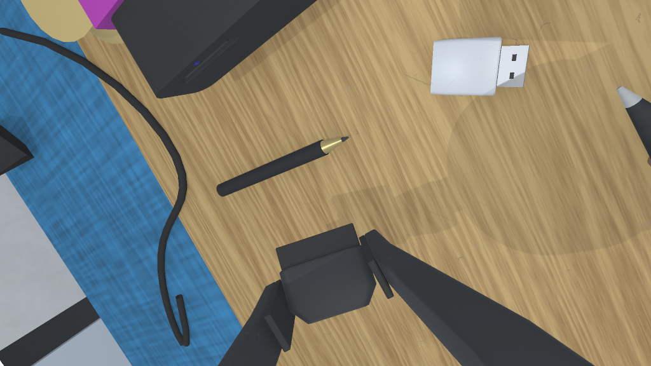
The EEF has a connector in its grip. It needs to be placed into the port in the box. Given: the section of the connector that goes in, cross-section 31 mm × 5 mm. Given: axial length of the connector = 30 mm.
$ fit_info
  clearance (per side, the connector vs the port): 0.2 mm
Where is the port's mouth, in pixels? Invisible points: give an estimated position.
(207, 62)
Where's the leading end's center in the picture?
(314, 235)
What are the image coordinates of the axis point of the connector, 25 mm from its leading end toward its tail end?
(334, 300)
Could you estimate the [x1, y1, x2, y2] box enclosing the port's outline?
[176, 37, 239, 84]
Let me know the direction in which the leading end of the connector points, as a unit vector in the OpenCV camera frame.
[-0.30, -0.93, 0.22]
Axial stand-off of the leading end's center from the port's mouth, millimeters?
75.8 mm
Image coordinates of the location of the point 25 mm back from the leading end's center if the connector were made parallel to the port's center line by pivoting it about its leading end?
(345, 290)
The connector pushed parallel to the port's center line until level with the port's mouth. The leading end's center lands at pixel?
(213, 57)
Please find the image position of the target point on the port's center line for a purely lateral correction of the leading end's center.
(307, 238)
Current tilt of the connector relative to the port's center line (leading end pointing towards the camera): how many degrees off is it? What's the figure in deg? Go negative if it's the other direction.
-18
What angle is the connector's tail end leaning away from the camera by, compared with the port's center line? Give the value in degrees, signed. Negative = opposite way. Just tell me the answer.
-18
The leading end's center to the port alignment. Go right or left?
Left
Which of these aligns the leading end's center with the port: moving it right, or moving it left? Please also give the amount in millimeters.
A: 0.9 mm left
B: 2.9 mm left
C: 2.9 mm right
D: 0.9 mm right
B
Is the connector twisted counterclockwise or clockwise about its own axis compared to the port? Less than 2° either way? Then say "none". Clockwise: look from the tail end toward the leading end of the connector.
Clockwise
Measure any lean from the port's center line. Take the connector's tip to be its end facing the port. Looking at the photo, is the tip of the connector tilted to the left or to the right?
To the right.
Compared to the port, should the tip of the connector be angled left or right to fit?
Left.
